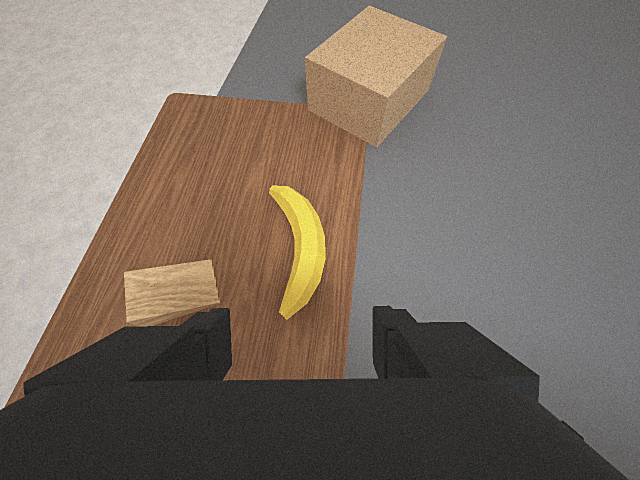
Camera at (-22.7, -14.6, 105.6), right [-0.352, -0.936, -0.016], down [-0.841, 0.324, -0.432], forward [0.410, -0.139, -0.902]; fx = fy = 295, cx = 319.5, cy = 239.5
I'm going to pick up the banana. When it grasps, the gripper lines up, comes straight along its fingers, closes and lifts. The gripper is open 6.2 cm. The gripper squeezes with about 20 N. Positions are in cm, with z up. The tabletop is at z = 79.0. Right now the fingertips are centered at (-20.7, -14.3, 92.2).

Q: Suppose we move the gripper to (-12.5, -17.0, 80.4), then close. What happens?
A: It's held firmly, and lifts cleanly.
